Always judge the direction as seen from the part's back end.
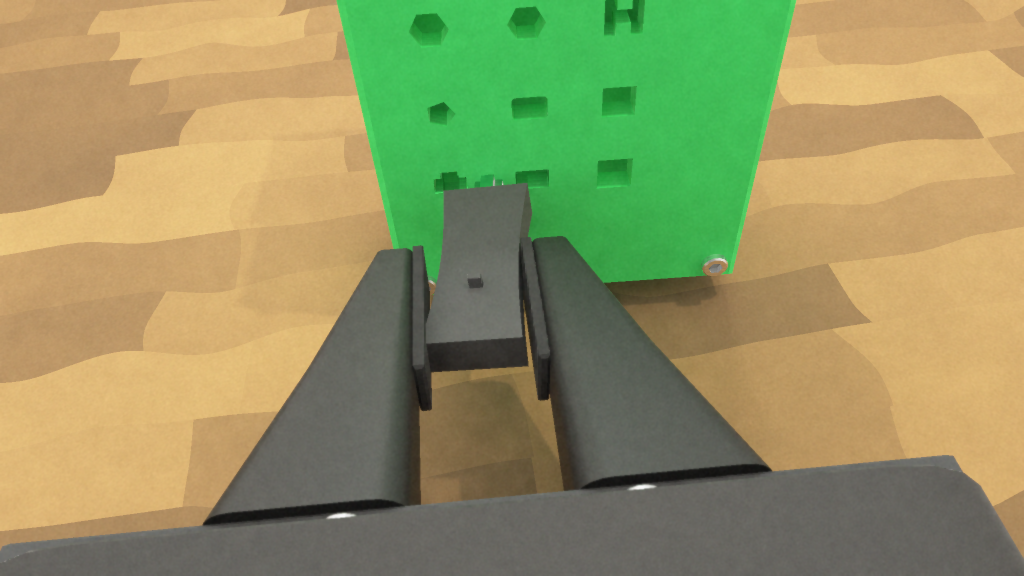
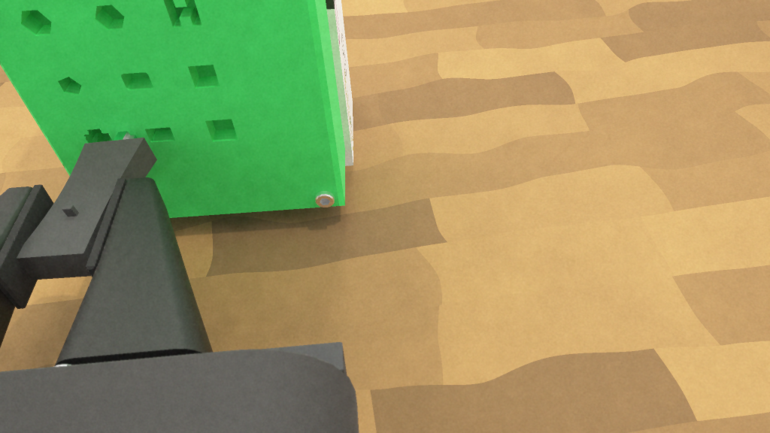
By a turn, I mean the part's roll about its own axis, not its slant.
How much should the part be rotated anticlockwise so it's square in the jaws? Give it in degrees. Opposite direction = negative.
-7

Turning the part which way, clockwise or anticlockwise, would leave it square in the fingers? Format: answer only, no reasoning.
Clockwise

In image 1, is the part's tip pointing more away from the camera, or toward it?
Away
